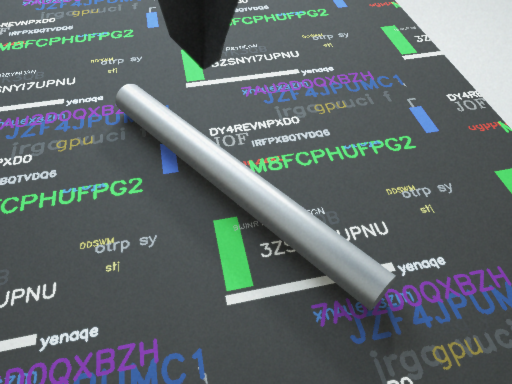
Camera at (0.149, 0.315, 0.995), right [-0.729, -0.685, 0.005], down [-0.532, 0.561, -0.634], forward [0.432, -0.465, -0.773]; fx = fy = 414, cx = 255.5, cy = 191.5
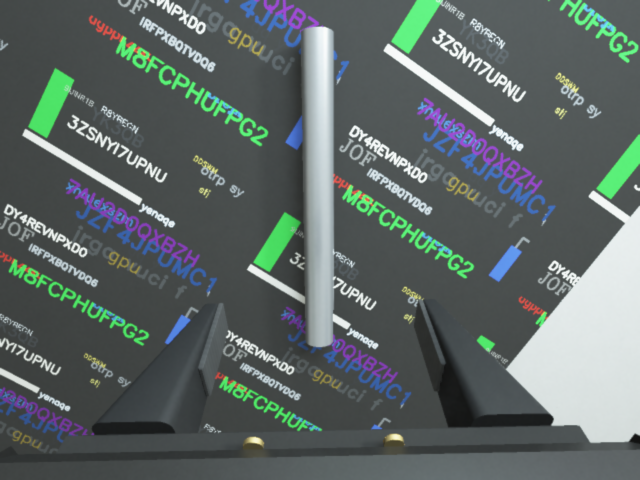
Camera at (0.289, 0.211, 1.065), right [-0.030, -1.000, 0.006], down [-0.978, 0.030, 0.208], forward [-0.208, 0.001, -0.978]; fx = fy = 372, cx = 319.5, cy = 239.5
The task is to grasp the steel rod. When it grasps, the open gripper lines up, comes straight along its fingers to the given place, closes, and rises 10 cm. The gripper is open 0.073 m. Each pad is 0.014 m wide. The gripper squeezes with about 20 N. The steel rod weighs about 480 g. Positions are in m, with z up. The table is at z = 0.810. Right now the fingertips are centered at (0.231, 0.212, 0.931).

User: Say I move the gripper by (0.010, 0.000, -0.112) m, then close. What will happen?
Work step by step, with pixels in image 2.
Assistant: Open fingertips: (264, 234) and (373, 231)
Their height above the table: 0.009 m
Way in: clear.
The fingers overlap it by 0.014 m from their tips.
Width at the pads: 0.019 m
Once gripped, the pads press on it head-on.
Weight: about 480 g
Center of mass: (318, 199)
The pads can hold that.
Answer: It's held firmly, and lifts cleanly.

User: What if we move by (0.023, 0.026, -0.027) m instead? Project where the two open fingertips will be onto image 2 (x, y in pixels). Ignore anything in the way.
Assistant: (178, 244) and (343, 241)

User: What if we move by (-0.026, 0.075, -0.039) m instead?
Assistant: (100, 337) and (245, 334)
